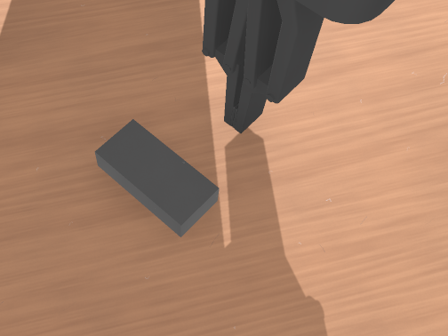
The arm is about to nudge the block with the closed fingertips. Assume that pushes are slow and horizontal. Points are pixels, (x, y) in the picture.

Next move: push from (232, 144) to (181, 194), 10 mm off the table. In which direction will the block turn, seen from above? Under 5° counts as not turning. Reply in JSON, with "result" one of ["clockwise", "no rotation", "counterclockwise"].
{"result": "clockwise"}
